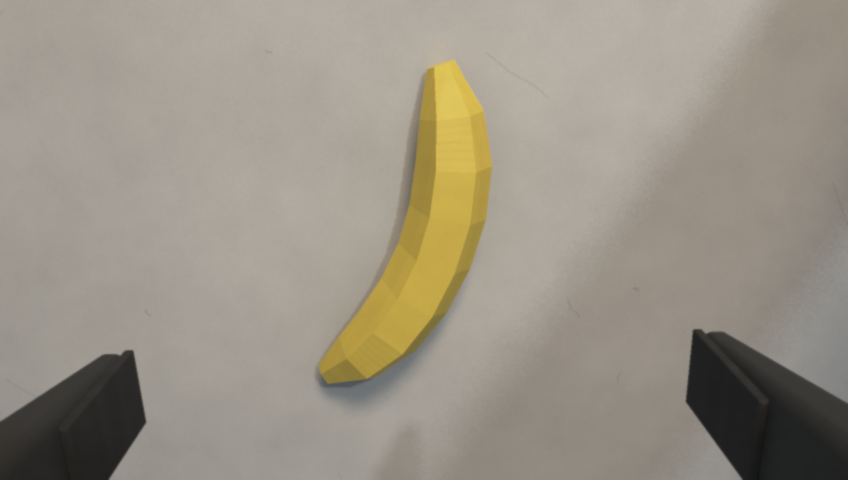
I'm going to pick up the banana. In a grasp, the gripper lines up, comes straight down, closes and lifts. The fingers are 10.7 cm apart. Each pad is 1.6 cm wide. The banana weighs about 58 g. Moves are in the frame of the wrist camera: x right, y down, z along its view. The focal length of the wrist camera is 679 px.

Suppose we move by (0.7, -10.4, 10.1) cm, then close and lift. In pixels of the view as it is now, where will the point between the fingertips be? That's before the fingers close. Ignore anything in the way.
(438, 14)

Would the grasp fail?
Yes

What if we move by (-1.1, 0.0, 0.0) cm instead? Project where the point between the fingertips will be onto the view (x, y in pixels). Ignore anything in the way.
(359, 375)

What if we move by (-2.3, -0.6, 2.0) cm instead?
(315, 332)

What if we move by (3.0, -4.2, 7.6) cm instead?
(517, 188)

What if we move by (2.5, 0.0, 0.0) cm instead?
(541, 375)

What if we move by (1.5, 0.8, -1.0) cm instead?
(495, 428)

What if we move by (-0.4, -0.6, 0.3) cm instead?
(397, 344)

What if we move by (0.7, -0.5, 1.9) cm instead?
(448, 334)
